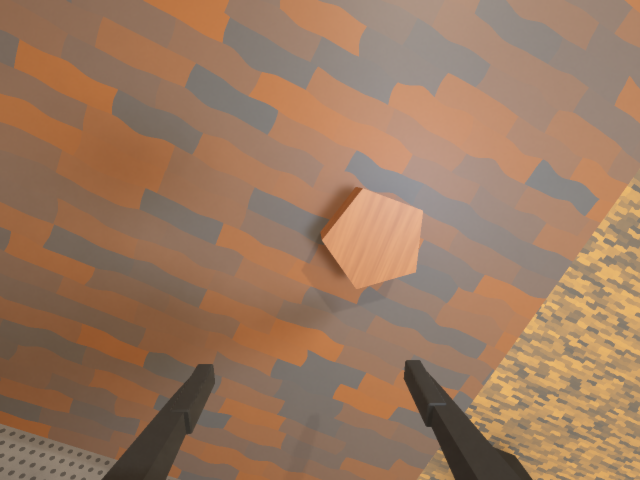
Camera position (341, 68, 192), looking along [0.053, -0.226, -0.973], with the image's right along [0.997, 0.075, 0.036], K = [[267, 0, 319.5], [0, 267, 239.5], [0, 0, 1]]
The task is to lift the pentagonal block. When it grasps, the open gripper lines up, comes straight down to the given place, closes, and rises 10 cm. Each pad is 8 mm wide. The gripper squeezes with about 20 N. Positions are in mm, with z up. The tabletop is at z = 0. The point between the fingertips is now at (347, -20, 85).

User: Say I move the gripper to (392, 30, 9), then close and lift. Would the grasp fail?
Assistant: No

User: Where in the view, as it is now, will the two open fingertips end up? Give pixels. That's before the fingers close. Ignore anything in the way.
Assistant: (316, 238) and (439, 237)

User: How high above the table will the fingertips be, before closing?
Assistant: 9 mm
